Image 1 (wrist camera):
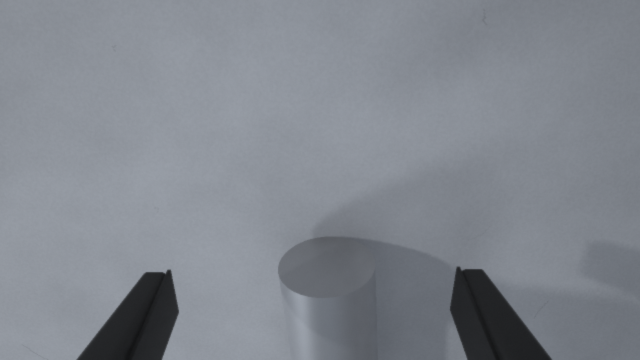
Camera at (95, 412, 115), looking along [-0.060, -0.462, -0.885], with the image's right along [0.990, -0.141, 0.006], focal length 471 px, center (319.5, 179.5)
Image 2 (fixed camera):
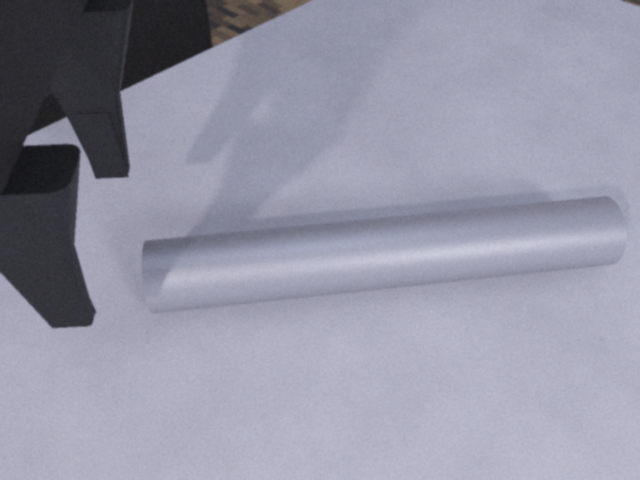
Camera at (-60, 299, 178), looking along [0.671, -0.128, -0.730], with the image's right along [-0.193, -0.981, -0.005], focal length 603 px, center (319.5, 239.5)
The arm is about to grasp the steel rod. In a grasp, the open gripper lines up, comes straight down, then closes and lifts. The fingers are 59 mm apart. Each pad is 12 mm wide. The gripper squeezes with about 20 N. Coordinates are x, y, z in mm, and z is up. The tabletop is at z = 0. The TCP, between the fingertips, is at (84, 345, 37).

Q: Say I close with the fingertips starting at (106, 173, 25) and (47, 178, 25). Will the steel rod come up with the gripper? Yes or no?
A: No
